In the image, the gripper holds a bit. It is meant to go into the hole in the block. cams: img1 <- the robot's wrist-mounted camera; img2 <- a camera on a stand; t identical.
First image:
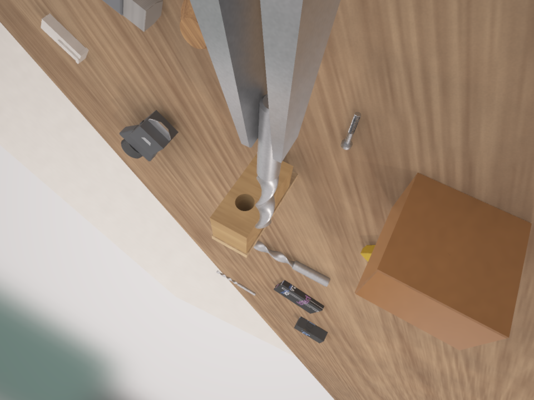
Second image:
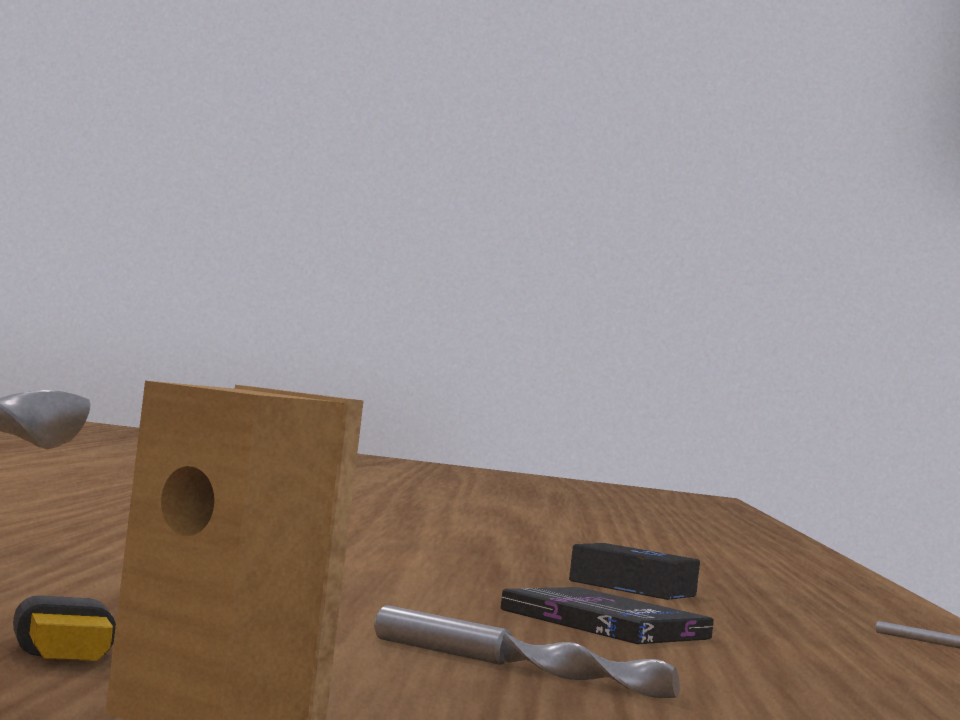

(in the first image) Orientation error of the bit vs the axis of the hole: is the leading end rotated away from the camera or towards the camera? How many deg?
0 degrees
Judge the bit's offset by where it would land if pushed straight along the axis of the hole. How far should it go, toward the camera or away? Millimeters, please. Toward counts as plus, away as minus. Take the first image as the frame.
-16.5 mm
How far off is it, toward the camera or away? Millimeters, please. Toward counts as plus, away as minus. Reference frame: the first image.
+16.5 mm
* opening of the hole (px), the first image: (244, 202)
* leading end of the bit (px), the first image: (263, 224)
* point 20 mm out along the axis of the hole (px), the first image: (244, 182)
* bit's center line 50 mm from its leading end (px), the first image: (268, 164)
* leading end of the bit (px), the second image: (73, 421)
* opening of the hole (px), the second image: (187, 501)
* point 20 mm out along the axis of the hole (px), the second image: (91, 501)
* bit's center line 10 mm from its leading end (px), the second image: (23, 418)
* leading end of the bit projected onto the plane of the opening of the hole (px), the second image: (115, 423)
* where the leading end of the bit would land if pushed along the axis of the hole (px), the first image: (262, 231)
